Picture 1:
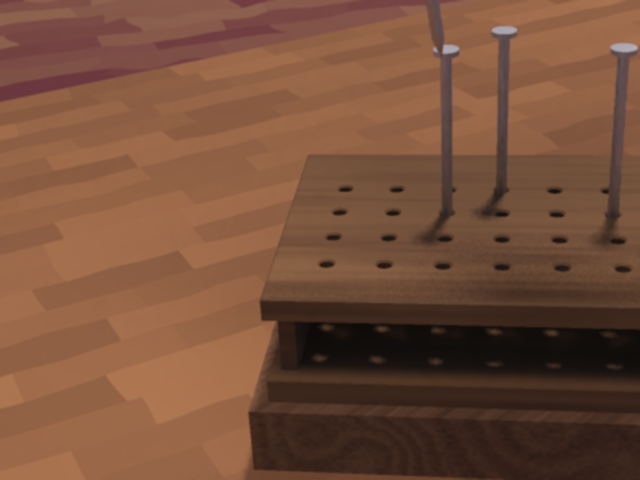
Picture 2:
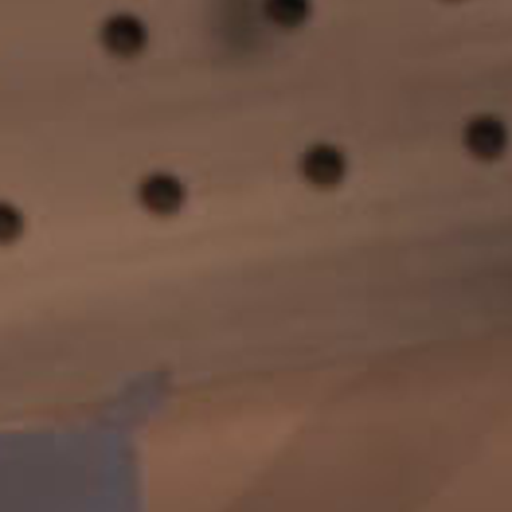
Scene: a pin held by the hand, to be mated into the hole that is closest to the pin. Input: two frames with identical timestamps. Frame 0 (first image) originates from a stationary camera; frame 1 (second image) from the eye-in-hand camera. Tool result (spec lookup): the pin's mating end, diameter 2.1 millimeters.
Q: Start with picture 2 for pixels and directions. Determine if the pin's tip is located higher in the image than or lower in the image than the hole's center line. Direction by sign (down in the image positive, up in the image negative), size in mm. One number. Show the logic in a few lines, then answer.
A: Tip at (168, 370), hole at (322, 167)
Gap along the axis ≈ 37.6 mm
Pushed straight in, it lands at (322, 171)
Its miss has a component of 3.5 px down in the image
Scale that way ≈ 15.94 px/mm
Offset = 3.5 / 15.94 = 0.2 mm
=> 0.2

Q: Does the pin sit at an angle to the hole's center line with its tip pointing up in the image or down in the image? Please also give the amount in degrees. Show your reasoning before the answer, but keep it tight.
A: Tip at (168, 370)
10 mm back along its center line: (82, 448)
If it were straight, that would be at (113, 442)
The difference has a component of 6.6 px down in the image
At about 21.33 px/mm, that's 6.6 / 21.33 = 0.3 mm
Its back end leans asin(0.3 / 10) = 2° that way, so its tip points up in the image
=> 2° up

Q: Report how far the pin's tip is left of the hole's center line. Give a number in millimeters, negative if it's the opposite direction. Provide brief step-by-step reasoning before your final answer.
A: Tip at (168, 370), hole at (322, 167)
Gap along the axis ≈ 37.6 mm
Pushed straight in, it lands at (322, 171)
Its miss has a component of 0.3 px left
Scale that way ≈ 16.42 px/mm
Offset = 0.3 / 16.42 = 0.0 mm
=> 0.0
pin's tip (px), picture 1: (441, 56)
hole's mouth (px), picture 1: (442, 265)
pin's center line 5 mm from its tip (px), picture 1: (436, 26)
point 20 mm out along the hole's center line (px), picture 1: (442, 158)
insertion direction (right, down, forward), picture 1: [0.05, 0.88, 0.46]
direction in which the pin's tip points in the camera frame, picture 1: [0.20, 0.87, 0.44]
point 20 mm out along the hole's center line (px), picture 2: (250, 261)
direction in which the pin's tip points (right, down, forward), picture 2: [0.14, -0.21, 0.97]
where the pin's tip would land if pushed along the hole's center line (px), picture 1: (442, 265)

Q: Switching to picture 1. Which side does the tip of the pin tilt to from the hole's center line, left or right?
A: right

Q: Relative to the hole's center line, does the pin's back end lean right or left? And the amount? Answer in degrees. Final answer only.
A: 9° left
